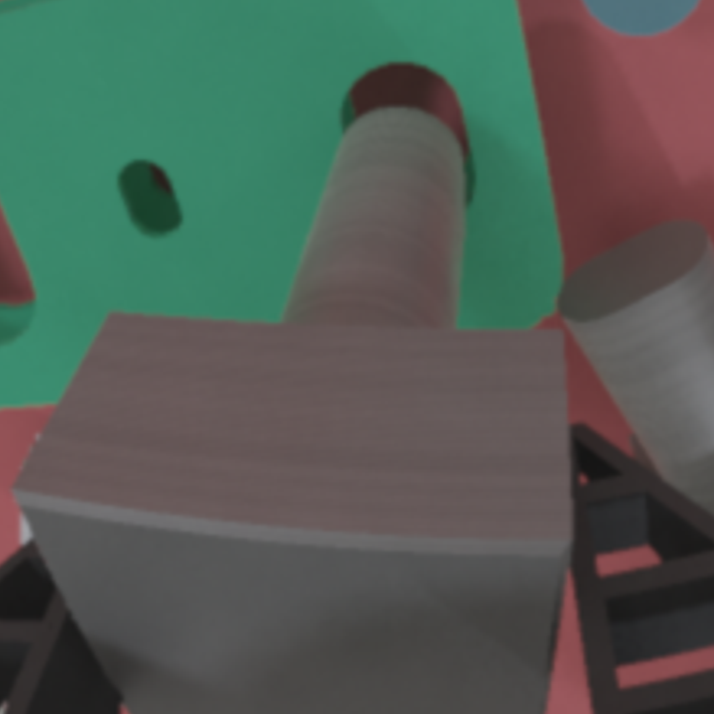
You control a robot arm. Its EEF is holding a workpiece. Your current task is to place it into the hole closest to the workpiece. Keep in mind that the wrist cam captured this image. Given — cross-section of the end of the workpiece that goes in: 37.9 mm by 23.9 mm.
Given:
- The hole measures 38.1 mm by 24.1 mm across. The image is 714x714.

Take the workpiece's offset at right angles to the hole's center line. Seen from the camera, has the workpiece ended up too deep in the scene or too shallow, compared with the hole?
Too deep
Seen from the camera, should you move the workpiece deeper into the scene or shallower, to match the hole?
Shallower
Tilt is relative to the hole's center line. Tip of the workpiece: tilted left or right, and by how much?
Right by 5°
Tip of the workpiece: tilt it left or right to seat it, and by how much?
Left by 5°
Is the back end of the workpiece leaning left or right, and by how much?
Left, 5°
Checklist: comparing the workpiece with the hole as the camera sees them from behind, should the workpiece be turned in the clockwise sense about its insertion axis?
No
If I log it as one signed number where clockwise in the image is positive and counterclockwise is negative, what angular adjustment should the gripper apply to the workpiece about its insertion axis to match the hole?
-10°
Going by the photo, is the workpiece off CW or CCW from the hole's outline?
It's off 10° CW.
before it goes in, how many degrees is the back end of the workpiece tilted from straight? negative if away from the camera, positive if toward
-4°
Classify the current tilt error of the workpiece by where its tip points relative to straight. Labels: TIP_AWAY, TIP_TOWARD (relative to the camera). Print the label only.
TIP_TOWARD
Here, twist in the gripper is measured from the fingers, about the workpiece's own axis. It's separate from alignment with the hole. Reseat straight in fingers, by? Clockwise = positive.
-10°
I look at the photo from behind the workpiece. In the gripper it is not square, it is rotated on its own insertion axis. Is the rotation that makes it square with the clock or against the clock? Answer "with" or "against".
against
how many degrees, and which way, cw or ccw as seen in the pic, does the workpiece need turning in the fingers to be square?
10° ccw
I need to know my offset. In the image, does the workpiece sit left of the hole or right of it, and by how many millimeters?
Left of it, 1.2 mm
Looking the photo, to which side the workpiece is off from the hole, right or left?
Left
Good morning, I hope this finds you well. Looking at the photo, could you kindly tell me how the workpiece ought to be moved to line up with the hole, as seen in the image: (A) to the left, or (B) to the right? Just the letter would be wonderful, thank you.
B
